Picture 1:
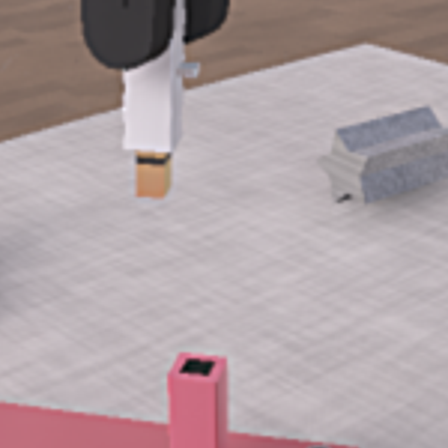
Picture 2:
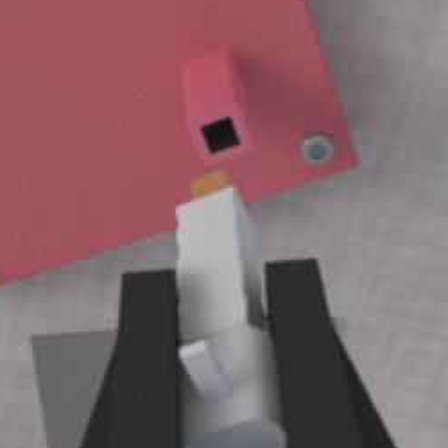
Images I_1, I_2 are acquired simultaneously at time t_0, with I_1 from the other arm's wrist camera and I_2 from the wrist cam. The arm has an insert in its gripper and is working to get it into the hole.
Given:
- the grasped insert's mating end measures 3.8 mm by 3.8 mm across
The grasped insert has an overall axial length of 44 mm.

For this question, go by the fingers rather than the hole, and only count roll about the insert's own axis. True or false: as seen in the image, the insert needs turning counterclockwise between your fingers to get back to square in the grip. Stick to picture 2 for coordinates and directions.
False

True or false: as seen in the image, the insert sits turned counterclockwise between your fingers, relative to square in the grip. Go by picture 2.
True

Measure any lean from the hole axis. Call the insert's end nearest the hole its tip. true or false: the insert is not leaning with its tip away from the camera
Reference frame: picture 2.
true

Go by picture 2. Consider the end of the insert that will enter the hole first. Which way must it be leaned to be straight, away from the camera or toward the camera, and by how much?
Away from the camera, 3°

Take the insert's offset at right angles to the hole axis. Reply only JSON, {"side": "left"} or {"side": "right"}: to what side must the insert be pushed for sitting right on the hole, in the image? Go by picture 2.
{"side": "right"}

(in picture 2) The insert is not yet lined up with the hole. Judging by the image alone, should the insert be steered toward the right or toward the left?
Toward the right

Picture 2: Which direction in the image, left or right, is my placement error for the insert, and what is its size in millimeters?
Left, 1.4 mm

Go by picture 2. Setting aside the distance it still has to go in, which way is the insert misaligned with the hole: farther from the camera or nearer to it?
Nearer

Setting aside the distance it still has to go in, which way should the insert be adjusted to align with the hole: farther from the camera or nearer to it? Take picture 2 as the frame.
Farther

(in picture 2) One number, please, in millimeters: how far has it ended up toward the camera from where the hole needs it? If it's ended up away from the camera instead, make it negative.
+5.3 mm
